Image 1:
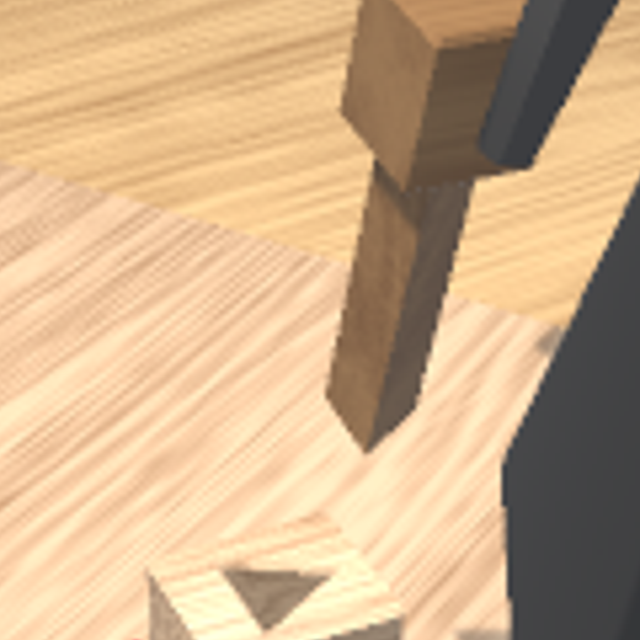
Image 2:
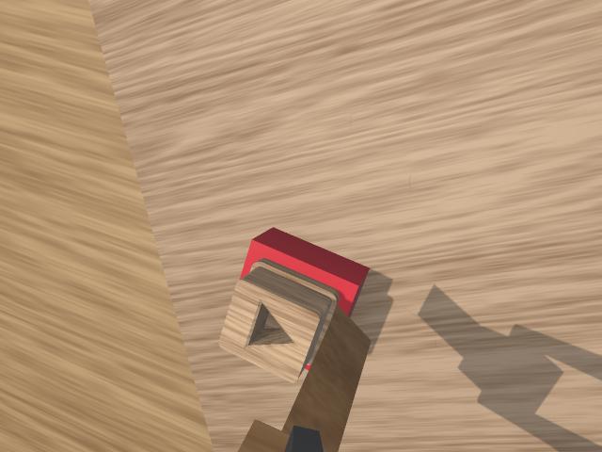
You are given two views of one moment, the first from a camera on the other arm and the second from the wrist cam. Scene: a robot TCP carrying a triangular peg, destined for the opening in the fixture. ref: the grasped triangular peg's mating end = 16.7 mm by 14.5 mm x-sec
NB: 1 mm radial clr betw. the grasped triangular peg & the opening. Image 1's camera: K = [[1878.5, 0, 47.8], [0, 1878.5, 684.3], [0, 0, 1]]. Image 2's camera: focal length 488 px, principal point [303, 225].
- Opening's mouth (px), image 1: [272, 586]
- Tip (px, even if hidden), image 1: [367, 424]
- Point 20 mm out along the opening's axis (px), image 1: [274, 492]
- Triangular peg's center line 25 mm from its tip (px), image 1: [393, 314]
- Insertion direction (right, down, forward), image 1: [0.07, 0.75, 0.66]
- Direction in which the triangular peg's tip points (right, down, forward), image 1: [-0.05, 0.65, 0.76]
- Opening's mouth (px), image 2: [266, 331]
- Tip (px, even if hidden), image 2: [345, 328]
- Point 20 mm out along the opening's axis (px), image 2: [245, 354]
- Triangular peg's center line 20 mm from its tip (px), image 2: [330, 365]
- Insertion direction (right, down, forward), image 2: [0.30, -0.21, 0.93]
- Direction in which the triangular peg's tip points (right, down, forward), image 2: [0.30, -0.38, 0.87]
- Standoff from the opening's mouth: 12 mm
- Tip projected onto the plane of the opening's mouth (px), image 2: [352, 314]
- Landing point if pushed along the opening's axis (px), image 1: [364, 480]
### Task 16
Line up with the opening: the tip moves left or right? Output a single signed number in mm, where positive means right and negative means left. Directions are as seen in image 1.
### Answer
-16
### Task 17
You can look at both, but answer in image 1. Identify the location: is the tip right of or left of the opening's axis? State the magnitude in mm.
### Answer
16 mm right
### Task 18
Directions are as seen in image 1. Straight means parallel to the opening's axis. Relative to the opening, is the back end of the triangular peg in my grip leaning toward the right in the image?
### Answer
Yes
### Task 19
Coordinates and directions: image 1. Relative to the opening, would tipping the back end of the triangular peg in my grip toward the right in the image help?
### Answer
No
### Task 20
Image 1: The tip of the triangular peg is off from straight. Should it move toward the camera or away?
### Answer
toward
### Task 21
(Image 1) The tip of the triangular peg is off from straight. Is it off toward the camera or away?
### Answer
away
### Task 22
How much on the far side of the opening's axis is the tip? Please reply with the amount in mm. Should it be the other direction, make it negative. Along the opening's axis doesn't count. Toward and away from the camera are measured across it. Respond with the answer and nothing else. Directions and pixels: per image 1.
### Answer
32
